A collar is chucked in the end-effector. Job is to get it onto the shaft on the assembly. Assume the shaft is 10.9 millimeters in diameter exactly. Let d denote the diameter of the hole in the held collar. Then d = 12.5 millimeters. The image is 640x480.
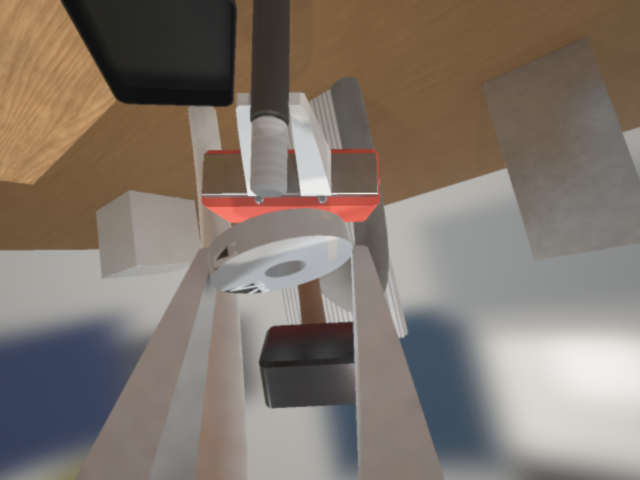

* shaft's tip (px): (268, 193)
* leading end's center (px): (280, 245)
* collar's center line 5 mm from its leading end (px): (283, 260)
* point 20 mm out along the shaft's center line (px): (267, 260)
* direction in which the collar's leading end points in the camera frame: [-0.27, -0.88, 0.38]
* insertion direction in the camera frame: [-0.01, -0.99, 0.13]
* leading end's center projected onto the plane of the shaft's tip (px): (280, 196)
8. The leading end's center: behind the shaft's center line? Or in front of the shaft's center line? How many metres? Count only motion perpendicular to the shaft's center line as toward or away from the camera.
0.0029 m behind
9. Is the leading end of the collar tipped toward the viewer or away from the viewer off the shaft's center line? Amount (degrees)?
18° away
